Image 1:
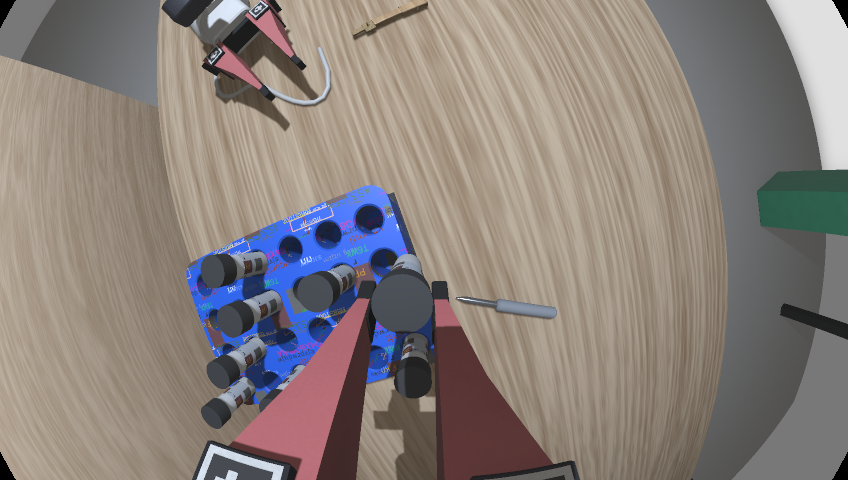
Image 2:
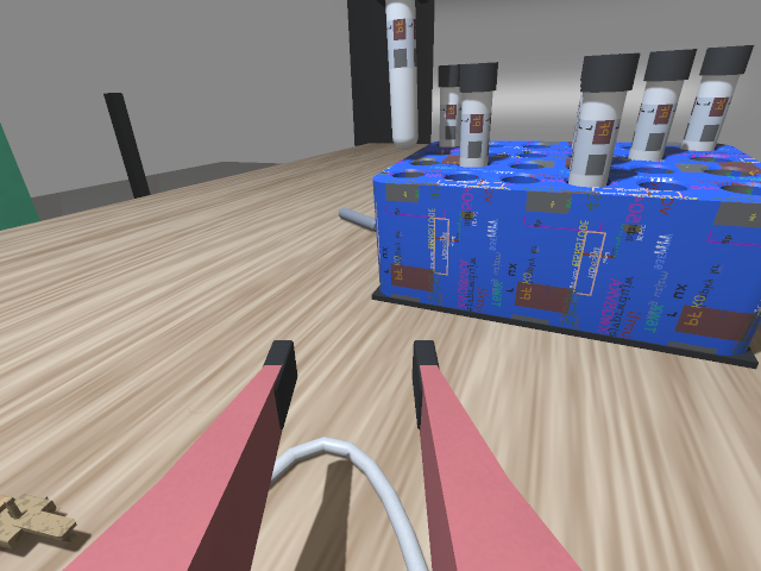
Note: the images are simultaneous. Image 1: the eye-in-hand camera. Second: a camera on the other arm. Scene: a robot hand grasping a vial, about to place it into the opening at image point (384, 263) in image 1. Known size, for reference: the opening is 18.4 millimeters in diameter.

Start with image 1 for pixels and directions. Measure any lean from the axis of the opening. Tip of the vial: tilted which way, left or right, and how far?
2° to the left

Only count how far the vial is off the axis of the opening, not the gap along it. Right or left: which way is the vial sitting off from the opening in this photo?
right

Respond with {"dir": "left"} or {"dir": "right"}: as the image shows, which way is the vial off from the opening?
{"dir": "right"}
